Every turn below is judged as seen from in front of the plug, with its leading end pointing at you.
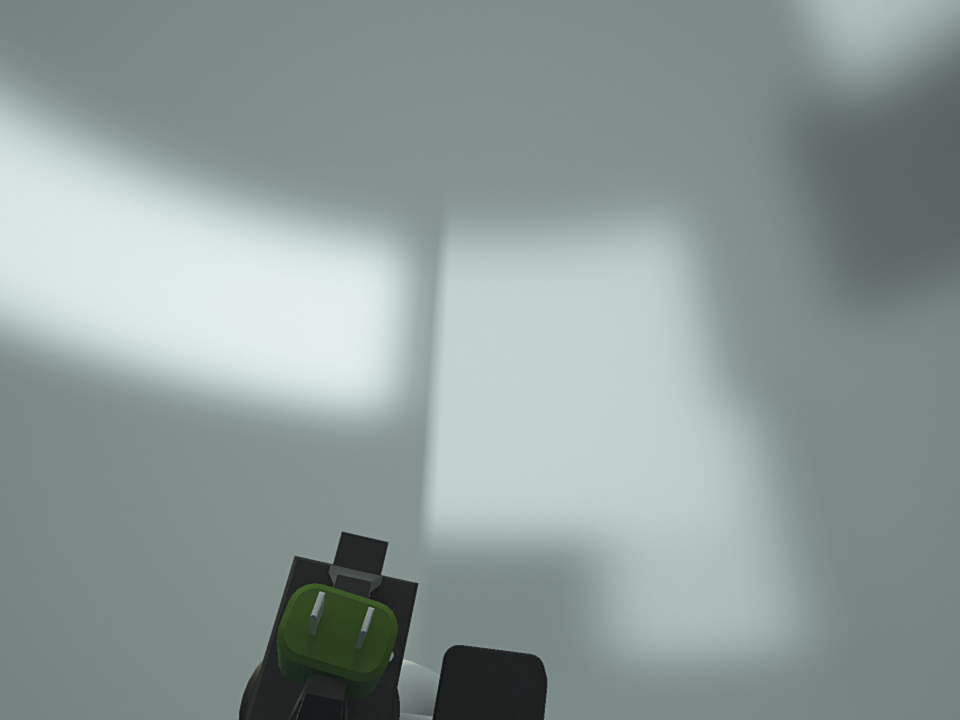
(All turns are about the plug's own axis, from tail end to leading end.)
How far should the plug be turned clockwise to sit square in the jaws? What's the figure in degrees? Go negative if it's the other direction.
-5

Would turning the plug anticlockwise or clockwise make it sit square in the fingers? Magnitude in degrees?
5° anticlockwise

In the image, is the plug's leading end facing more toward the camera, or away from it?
Toward
